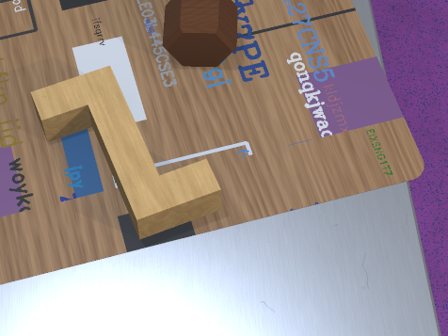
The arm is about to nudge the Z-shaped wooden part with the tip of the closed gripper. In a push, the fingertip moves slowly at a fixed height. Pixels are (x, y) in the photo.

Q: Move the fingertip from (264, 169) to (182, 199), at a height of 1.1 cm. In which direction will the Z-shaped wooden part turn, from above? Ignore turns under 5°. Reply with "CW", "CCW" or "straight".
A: CW

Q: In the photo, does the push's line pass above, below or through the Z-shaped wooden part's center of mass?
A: Below it

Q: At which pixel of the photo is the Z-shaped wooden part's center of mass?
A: (124, 150)

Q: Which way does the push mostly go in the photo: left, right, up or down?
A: left
